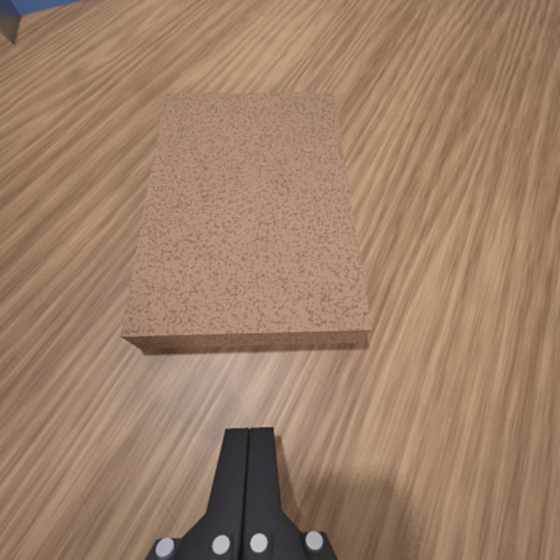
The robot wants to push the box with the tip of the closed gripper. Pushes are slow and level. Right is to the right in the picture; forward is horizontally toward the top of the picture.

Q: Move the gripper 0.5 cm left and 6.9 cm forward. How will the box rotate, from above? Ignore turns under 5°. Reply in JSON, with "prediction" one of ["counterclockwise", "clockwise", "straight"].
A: {"prediction": "straight"}
